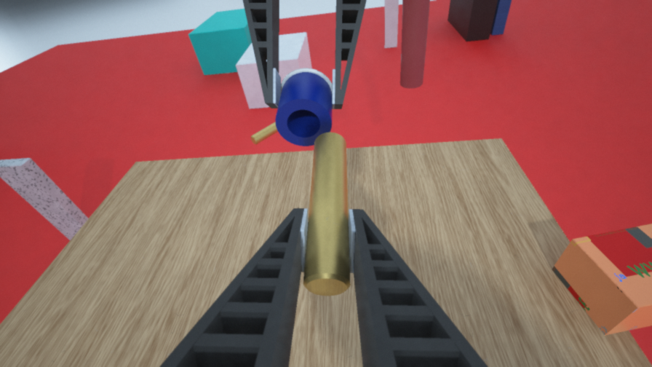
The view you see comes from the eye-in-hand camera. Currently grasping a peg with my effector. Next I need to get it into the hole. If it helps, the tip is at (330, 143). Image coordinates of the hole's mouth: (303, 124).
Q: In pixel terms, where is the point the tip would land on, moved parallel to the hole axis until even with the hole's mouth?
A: (330, 133)
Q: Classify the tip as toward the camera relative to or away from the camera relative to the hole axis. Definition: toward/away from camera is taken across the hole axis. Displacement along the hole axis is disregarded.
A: away
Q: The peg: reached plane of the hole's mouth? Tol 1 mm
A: no
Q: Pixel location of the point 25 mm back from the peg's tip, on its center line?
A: (329, 177)
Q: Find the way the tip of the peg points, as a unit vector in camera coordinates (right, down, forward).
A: [0.03, -0.73, 0.68]
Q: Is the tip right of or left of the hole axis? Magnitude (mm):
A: 15 mm right
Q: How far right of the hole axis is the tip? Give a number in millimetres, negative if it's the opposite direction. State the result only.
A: 15
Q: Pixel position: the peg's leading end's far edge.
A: (329, 153)
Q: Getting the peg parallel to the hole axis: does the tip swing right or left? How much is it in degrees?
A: 0°
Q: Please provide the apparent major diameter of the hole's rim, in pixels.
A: 34
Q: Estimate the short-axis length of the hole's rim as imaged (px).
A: 28
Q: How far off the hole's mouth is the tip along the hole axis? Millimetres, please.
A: 9 mm
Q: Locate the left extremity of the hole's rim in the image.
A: (286, 122)
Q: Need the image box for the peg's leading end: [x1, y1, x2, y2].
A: [316, 132, 343, 153]
